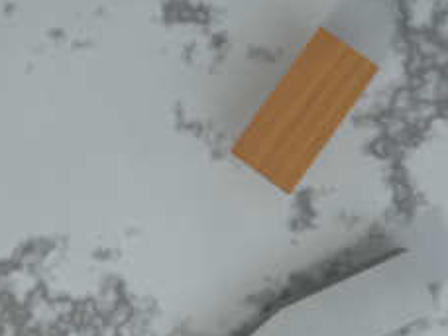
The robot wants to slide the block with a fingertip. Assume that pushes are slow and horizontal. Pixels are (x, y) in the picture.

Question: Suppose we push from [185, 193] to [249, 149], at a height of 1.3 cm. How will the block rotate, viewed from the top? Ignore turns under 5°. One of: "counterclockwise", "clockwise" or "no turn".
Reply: no turn
